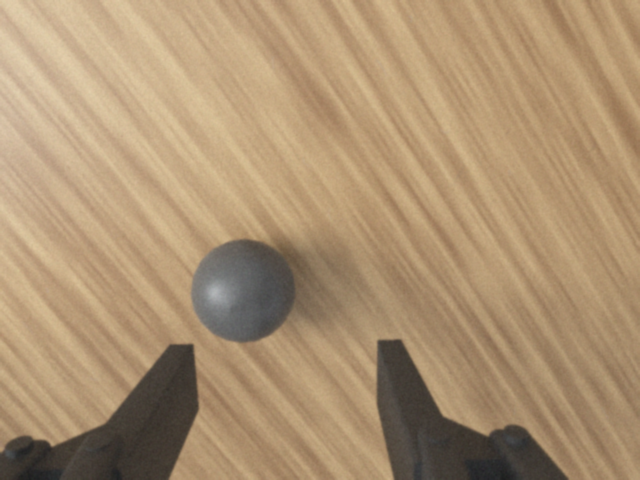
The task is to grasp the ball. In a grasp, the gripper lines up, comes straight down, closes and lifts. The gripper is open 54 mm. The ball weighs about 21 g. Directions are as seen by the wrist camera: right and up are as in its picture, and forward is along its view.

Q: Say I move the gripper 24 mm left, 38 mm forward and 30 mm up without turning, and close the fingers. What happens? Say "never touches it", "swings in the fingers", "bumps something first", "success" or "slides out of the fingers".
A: success

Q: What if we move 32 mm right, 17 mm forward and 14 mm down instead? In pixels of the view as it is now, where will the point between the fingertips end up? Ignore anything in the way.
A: (385, 404)

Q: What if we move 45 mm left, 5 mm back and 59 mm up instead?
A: (130, 177)

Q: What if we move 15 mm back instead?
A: (283, 392)

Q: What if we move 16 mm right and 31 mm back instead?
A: (347, 414)
